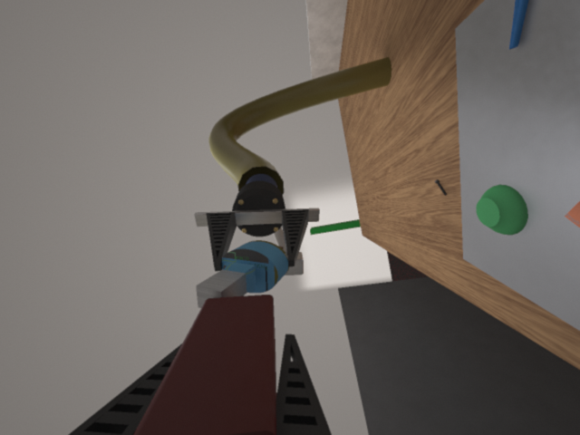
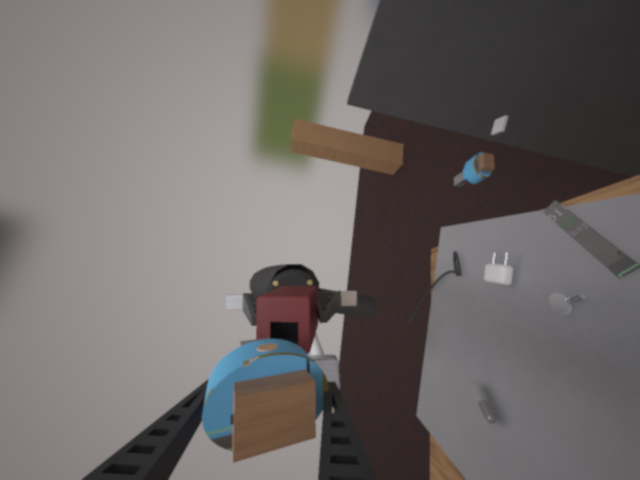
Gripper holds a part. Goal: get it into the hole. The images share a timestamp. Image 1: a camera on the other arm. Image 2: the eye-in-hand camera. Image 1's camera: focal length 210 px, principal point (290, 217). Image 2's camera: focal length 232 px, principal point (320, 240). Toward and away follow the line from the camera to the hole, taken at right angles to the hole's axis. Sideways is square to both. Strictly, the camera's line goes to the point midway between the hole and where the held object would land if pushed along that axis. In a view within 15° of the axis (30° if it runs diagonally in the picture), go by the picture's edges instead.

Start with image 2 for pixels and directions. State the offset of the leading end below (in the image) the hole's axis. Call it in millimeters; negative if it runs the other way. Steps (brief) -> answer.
Leading end at (254, 349), hole at (284, 332)
Gap along the axis ≈ 3.8 mm
Pushed straight in, it lands at (256, 347)
Its miss has a component of 15.3 px down in the image
Scale that way ≈ 1.69 px/mm
Offset = 15.3 / 1.69 = 9.1 mm
So: +9.1
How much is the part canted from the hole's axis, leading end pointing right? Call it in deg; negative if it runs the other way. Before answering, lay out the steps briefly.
Leading end at (254, 349)
50 mm back along its center line: (267, 390)
If it were straight, that would be at (209, 399)
The difference has a component of 53.5 px right
At about 2.5 px/mm, that's 53.5 / 2.5 = 21.4 mm
Its rear end leans asin(21.4 / 50) = 25° that way, so its leading end points left
So: -25
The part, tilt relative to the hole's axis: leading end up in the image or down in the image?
Down
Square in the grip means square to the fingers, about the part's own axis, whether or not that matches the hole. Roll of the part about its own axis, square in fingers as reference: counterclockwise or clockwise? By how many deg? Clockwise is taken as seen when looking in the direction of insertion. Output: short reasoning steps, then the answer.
Across its leading end, its midline runs from (240, 351) to (268, 347)
Square in the fingers, that would run from (240, 351) to (268, 348)
So it's rolled about 0°
So: 0°
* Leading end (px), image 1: (209, 299)
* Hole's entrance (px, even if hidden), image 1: (242, 317)
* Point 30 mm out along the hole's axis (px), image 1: (248, 287)
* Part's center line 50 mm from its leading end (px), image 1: (257, 264)
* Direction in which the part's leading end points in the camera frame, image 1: [-0.35, 0.16, -0.92]
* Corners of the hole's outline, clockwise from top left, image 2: (270, 321), (298, 321), (298, 344), (269, 344)
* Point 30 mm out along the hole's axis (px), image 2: (270, 352)
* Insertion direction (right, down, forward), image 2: [0.07, 0.09, 0.99]
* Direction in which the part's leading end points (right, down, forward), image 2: [-0.36, 0.12, 0.92]
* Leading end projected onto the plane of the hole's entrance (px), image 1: (206, 304)
